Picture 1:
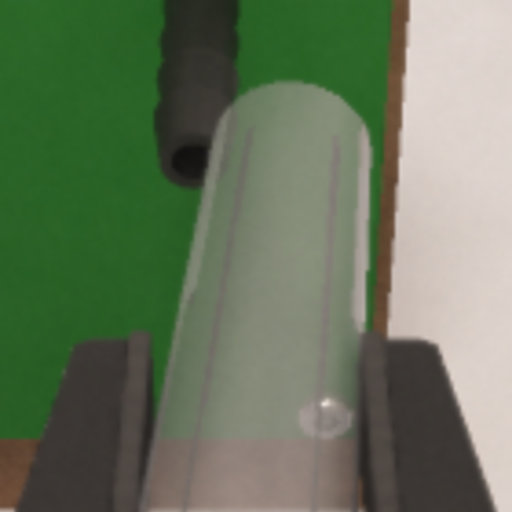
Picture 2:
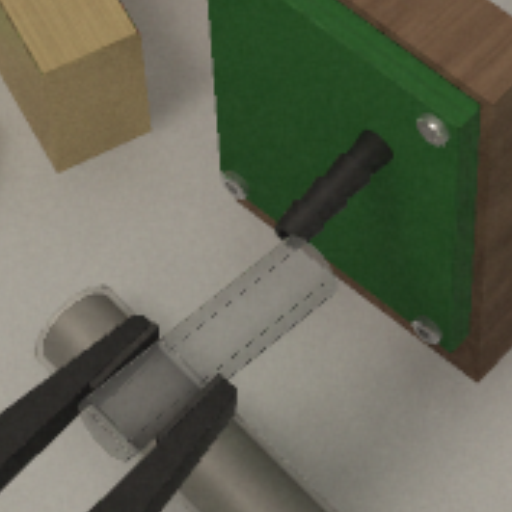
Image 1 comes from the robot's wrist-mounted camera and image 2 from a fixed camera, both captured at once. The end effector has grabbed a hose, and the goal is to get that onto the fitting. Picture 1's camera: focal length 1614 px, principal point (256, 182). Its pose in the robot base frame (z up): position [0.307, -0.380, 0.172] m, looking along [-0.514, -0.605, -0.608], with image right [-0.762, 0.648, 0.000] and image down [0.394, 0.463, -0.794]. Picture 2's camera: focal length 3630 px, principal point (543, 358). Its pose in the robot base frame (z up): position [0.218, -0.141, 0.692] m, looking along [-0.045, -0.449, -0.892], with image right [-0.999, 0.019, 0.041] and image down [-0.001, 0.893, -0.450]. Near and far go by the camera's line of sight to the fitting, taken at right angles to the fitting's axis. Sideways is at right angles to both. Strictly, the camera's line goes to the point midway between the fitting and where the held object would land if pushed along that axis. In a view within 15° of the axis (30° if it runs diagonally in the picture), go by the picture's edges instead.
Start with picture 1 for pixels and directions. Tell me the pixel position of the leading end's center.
(291, 150)
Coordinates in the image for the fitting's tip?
(193, 161)
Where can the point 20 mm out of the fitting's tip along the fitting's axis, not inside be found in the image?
(185, 311)
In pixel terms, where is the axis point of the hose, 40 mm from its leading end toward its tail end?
(255, 453)
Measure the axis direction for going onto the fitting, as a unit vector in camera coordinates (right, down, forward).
[0.00, -0.61, 0.79]
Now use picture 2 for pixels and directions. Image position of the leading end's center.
(312, 265)
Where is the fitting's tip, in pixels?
(286, 237)
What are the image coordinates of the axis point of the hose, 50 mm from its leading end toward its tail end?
(116, 421)
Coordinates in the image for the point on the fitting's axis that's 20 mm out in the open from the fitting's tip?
(216, 308)
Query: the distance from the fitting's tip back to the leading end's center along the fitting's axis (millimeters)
2.6 mm
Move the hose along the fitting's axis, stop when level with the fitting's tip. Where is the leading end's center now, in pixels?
(321, 255)
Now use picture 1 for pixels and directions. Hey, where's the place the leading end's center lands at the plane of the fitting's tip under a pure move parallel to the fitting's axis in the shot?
(291, 132)
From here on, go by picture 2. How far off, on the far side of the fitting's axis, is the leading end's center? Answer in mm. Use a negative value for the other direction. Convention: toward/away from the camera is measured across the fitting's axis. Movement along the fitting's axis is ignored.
-6.0
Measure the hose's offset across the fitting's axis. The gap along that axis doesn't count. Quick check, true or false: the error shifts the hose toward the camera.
True
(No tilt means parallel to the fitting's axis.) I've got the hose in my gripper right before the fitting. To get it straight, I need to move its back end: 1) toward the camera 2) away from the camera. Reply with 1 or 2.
2
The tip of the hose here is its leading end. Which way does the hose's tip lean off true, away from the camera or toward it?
Away
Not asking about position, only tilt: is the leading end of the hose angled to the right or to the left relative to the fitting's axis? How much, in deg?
right, 6°
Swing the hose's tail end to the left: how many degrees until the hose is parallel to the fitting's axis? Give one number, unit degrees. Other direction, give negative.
-6
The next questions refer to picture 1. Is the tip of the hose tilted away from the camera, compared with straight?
Yes
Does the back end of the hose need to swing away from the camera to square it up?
Yes
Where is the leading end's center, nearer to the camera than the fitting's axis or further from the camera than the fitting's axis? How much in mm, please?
nearer, 3.3 mm
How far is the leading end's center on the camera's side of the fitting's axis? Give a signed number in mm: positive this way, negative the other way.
+3.3
